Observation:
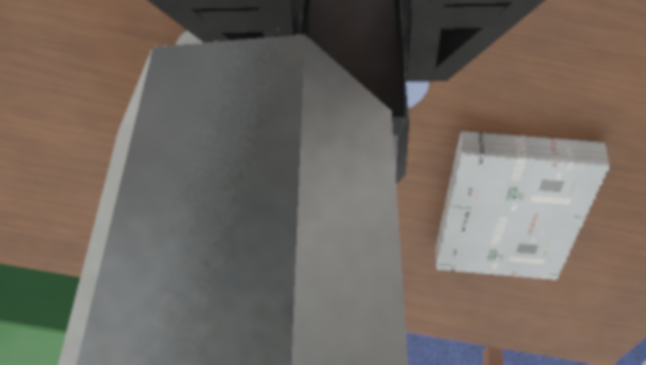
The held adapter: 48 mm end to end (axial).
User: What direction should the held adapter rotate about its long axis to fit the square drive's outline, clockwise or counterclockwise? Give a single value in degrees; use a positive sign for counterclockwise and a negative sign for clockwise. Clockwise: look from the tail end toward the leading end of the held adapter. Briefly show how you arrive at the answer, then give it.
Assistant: Across its leading end, its midline runs from [127, 127] to [382, 108]
Matched to the square drive, that would run from [124, 120] to [382, 115]
So it's rolled about 5° counterclockwise
Answer: -5
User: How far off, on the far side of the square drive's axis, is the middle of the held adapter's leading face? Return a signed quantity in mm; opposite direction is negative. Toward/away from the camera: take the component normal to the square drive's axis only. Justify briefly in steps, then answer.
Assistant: Leading end at [253, 118], square drive at [354, 160]
Gap along the axis ≈ 0.2 mm
Pushed straight on, it lands at [254, 116]
Its miss has a component of 41.6 px towards the camera
Scale that way ≈ 6.95 px/mm
Offset = 41.6 / 6.95 = 6.0 mm
Answer: -6.0
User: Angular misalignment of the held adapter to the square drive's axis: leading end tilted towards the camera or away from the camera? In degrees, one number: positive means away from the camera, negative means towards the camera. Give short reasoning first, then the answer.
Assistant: Leading end at [253, 118]
10 mm back along its center line: [242, 231]
If it were straight, that would be at [242, 231]
The difference has a component of 0.0 px towards the camera
At about 7.06 px/mm, that's 0.0 / 7.06 = 0.0 mm
Its tail end leans asin(0.0 / 10) = 0° that way
Answer: 0
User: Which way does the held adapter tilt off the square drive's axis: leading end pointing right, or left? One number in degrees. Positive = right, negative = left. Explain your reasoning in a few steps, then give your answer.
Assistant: Leading end at [253, 118]
10 mm back along its center line: [242, 231]
If it were straight, that would be at [242, 231]
The difference has a component of 0.3 px right
At about 14.02 px/mm, that's 0.3 / 14.02 = 0.0 mm
Its tail end leans asin(0.0 / 10) = 0° that way
Answer: 0
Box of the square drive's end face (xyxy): [307, 133, 401, 186]
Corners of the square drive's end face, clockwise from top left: [307, 134], [401, 133], [398, 184], [311, 186]
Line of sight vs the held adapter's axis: 54°
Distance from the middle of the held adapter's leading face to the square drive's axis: 10.5 mm
